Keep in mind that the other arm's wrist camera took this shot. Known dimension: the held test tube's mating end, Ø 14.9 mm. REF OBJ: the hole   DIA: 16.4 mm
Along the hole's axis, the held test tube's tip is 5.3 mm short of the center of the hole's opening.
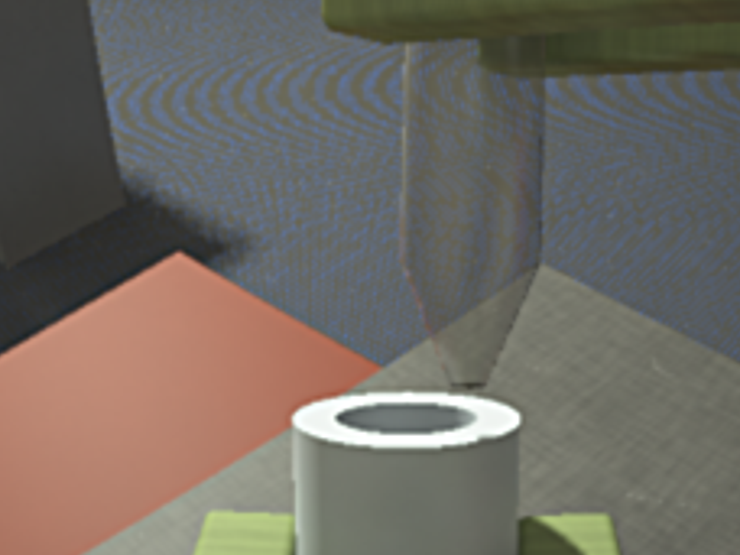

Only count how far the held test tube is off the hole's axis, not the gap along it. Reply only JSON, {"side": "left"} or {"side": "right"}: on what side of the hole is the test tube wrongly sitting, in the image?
{"side": "right"}
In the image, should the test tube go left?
Yes
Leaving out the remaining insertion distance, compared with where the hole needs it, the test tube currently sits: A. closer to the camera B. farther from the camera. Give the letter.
A
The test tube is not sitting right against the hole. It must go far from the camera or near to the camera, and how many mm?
Far from the camera, by 7 mm.
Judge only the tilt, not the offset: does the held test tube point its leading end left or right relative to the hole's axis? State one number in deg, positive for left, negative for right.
+1
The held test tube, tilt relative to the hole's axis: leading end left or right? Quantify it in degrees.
left, 1°
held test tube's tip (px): [467, 385]
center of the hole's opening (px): [406, 417]
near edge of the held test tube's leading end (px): [468, 388]
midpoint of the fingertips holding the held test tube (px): [437, 9]
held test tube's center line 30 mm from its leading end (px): [473, 103]
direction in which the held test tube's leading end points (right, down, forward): [-0.02, 1.00, -0.07]
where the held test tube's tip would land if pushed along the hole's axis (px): [467, 433]
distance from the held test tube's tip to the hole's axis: 10 mm
